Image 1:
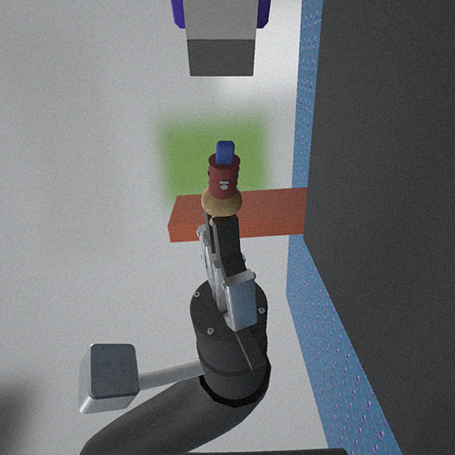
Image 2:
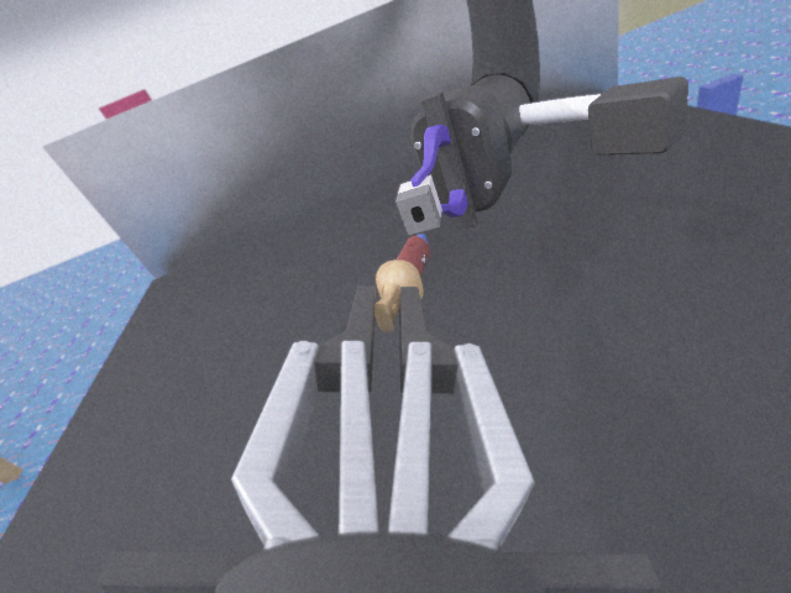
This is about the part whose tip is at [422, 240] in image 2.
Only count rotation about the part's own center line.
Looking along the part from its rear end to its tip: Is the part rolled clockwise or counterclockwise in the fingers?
Counterclockwise
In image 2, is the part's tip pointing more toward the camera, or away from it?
Away
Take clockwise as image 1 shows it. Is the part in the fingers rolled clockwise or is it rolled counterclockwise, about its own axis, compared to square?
Clockwise
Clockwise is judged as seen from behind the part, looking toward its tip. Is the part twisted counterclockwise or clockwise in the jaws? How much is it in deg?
Counterclockwise, 17.0 degrees
